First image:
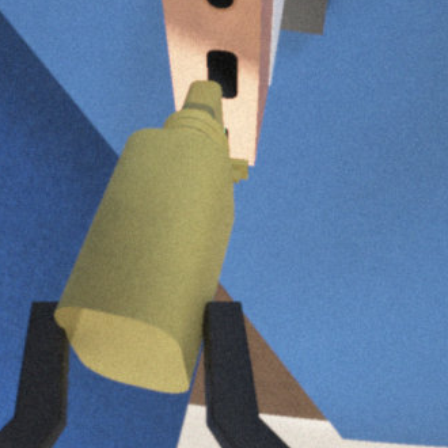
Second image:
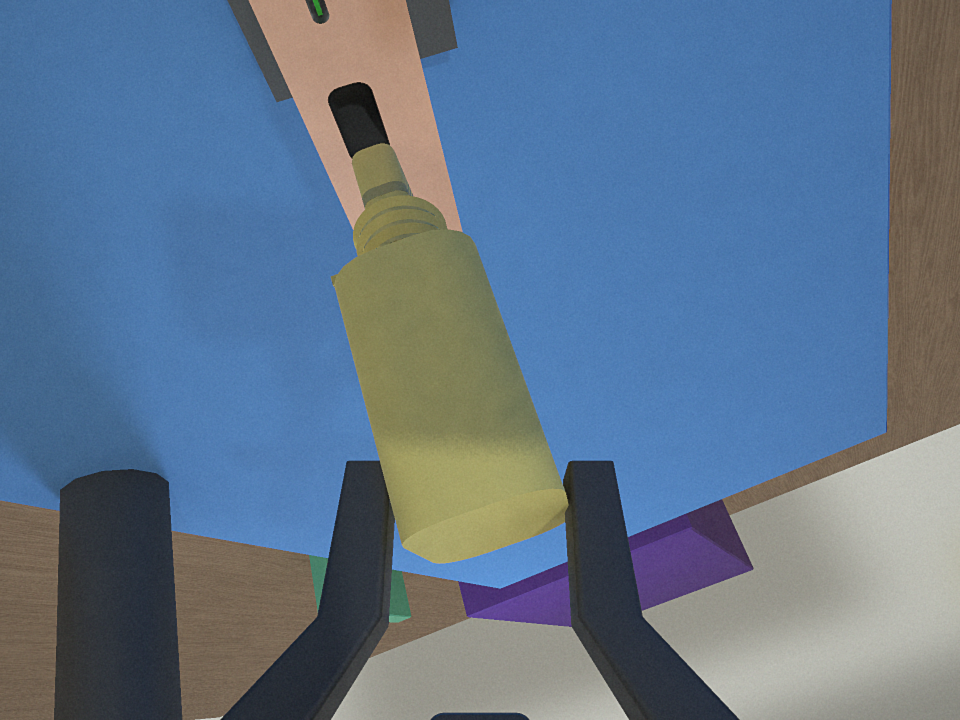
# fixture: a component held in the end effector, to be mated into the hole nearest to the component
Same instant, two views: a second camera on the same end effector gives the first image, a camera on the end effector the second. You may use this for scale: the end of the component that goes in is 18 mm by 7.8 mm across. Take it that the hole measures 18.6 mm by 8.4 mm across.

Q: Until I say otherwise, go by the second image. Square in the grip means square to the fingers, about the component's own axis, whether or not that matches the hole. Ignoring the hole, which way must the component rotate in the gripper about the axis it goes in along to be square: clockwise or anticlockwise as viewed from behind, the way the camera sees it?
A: clockwise

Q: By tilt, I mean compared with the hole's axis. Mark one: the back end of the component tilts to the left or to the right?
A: right

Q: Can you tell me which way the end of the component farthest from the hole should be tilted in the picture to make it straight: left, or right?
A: Left

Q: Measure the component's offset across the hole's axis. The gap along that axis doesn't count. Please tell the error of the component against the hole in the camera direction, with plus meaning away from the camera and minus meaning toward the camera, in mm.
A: +1.7 mm

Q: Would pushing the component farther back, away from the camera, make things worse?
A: Yes

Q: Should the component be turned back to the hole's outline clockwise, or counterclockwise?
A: clockwise

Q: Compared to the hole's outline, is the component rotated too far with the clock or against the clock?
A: against

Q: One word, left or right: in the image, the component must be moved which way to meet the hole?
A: left

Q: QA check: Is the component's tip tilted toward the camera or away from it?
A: The tip is tilted 6° toward the camera.

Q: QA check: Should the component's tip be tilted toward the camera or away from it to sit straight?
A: The tip should be tilted 6° away from the camera.
